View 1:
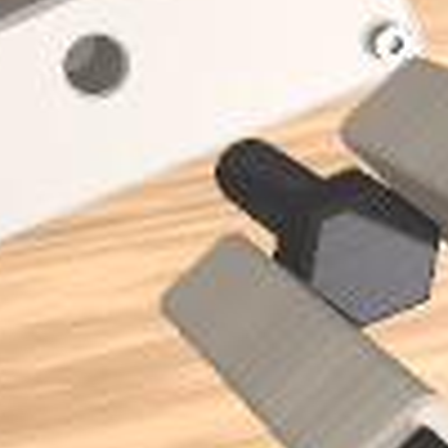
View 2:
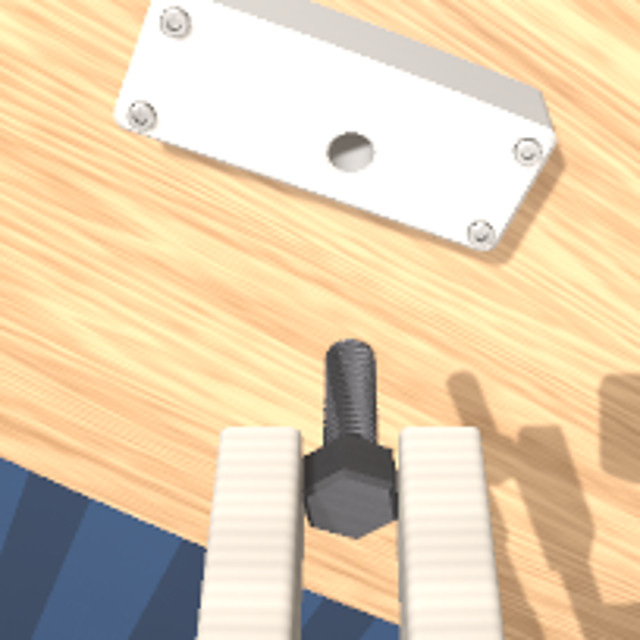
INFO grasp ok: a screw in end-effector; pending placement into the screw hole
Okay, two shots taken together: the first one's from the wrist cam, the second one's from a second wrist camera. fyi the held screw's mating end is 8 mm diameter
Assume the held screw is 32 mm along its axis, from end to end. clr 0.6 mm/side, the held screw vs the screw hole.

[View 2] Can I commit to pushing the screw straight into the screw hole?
Yes. It's lined up and straight, so slide it straight in.
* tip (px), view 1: (248, 171)
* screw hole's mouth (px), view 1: (95, 65)
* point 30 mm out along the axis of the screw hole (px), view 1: (158, 109)
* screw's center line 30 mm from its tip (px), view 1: (366, 255)
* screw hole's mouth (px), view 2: (351, 155)
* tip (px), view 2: (350, 357)
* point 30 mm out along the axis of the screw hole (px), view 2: (351, 240)
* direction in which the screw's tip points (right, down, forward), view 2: [0.01, -0.61, 0.79]
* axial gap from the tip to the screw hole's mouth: 0.0616 m
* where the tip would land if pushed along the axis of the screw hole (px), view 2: (350, 155)
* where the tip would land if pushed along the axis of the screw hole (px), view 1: (95, 64)
